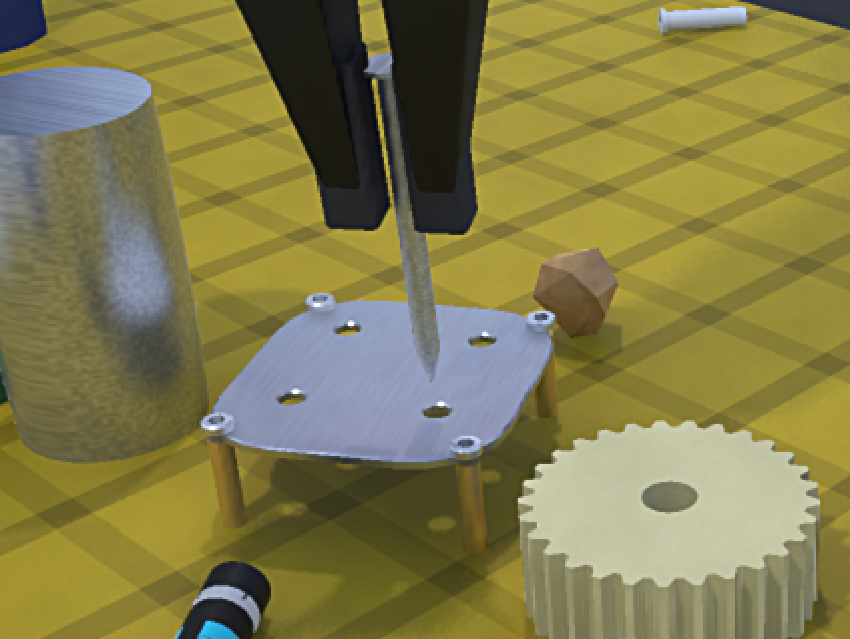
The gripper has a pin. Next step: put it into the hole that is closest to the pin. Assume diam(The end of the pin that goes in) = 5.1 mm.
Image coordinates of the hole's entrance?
(437, 410)
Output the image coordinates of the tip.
(432, 380)
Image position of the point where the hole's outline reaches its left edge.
(423, 411)
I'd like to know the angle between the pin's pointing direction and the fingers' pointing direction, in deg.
6°
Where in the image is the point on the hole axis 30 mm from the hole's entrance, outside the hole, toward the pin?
(423, 277)
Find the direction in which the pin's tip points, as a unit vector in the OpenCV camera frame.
[0.02, 0.85, 0.52]
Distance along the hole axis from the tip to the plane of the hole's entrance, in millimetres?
7.6 mm
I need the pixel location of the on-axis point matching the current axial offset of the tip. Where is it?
(433, 378)
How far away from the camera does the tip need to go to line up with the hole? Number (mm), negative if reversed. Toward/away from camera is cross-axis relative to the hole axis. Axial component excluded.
+1.0
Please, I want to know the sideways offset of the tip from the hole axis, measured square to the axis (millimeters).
1.1 mm
